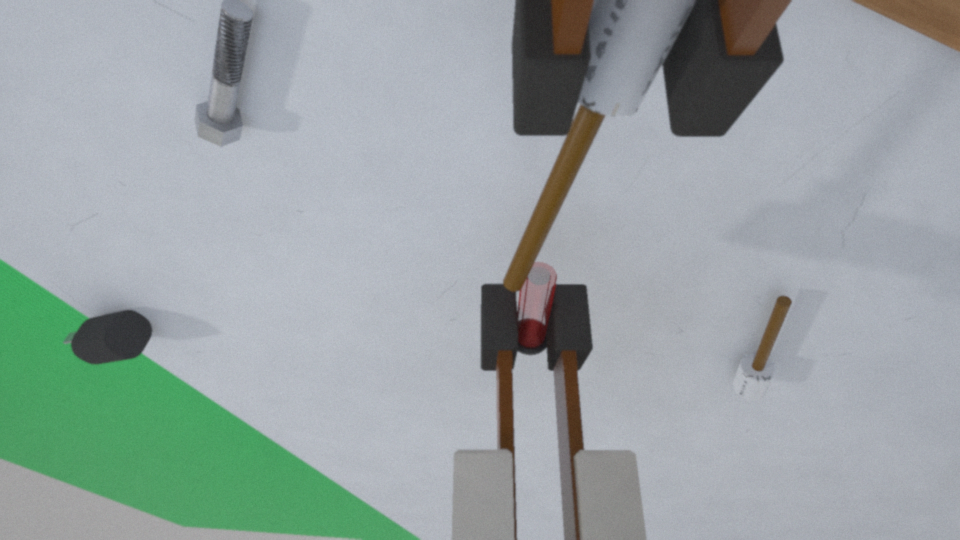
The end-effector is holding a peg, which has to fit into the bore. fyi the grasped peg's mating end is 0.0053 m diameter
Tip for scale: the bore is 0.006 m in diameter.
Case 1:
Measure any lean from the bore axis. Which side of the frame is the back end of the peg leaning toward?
Right
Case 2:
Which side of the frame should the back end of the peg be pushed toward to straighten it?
Left
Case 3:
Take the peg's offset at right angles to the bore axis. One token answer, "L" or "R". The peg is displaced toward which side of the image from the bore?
L
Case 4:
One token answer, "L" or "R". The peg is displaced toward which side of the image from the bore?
L
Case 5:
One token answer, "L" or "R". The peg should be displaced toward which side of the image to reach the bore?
R
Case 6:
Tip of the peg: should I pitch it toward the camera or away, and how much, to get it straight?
Away, 9°
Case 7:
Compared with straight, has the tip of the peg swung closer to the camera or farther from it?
closer
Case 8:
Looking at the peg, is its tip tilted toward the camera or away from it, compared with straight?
toward
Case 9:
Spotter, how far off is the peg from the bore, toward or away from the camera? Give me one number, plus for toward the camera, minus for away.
+4.2 mm
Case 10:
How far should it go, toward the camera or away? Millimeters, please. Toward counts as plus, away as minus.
-4.2 mm
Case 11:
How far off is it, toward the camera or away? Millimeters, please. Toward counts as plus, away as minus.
+4.2 mm
